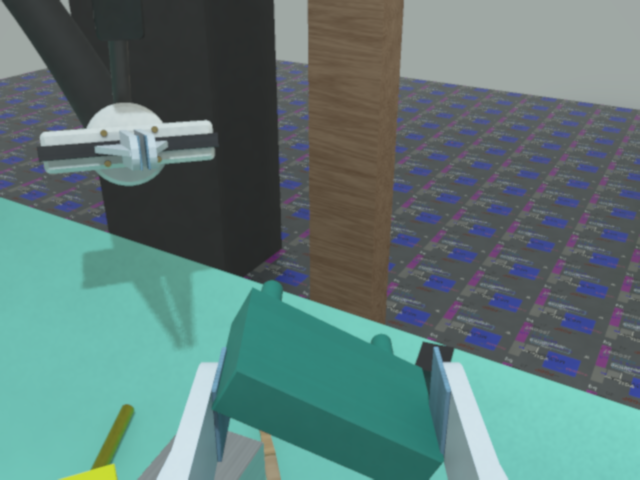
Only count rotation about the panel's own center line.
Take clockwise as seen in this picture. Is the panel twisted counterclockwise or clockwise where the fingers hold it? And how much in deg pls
clockwise, 29 degrees
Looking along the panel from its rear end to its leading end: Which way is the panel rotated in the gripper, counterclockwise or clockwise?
clockwise
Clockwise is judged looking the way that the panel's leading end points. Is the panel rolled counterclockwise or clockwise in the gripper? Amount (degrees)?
clockwise, 29 degrees
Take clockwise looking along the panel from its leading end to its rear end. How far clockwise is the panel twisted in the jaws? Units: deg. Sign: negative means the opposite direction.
-29
